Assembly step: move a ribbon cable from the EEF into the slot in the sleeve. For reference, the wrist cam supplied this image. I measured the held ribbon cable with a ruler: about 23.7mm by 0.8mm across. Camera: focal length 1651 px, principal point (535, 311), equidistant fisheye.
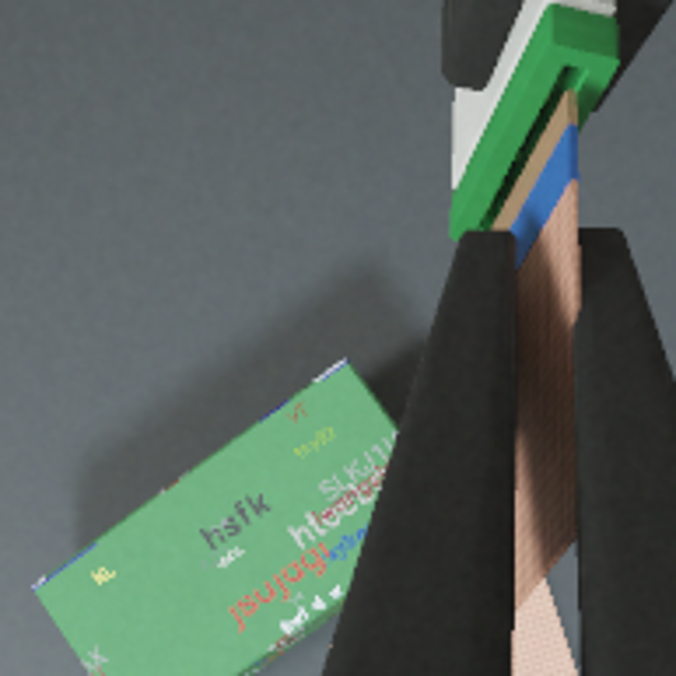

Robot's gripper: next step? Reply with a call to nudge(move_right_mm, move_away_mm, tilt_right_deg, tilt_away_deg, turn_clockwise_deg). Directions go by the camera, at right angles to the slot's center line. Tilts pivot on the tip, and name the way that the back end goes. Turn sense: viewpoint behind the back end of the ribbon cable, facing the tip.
nudge(0.2, -0.1, 0, 0, 0)

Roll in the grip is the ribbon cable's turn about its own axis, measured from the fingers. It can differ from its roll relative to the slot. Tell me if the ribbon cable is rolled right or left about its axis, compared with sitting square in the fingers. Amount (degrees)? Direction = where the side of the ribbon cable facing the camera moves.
20° right

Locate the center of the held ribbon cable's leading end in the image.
(527, 171)

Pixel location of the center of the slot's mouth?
(529, 155)

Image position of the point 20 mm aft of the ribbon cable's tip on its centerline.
(527, 356)

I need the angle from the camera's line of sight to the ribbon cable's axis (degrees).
51

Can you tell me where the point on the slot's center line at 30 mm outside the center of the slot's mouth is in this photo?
(530, 440)

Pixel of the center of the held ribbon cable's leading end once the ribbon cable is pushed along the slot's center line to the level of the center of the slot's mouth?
(527, 156)
